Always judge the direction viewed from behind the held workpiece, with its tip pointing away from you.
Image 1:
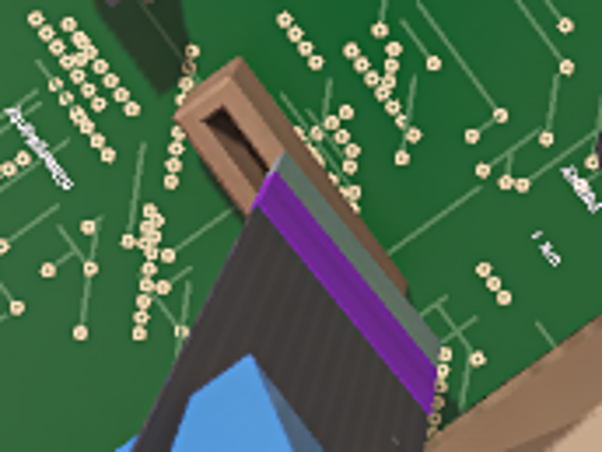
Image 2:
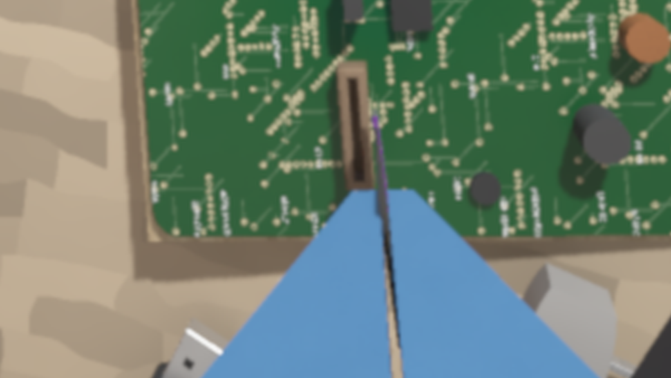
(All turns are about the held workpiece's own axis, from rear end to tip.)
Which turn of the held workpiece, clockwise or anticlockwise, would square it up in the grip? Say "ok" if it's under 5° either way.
ok
